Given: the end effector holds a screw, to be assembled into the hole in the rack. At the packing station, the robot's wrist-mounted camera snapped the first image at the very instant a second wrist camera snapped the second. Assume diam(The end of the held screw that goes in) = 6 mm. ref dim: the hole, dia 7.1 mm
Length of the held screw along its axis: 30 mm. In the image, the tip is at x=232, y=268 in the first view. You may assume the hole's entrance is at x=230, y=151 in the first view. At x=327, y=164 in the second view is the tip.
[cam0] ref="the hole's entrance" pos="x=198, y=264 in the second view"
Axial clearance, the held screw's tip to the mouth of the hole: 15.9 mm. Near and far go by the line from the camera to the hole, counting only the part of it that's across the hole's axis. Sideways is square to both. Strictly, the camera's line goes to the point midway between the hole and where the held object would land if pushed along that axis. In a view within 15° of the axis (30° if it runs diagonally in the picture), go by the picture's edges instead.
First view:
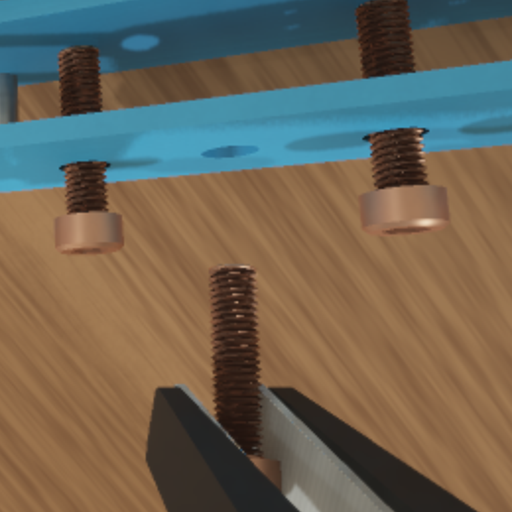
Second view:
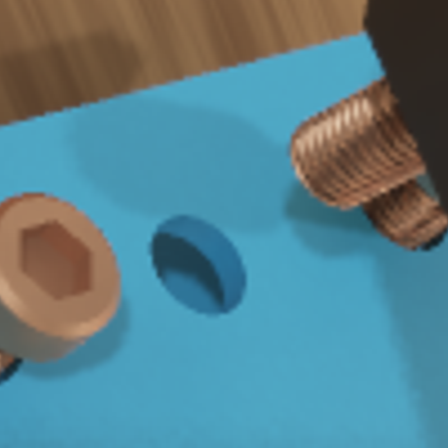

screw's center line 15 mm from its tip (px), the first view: x=236, y=380
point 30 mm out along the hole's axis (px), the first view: x=248, y=374
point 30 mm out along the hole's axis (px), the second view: x=442, y=71
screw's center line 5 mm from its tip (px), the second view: x=375, y=138
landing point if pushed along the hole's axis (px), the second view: x=207, y=259
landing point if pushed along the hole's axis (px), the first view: x=223, y=152

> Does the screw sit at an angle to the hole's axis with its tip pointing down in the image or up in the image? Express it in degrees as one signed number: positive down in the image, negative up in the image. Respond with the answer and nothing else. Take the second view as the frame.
-6

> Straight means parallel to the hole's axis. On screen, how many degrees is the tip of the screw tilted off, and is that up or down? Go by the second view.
6°, up

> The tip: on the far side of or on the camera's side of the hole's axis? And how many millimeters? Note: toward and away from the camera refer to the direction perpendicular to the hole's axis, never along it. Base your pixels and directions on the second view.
0.9 mm to the far side
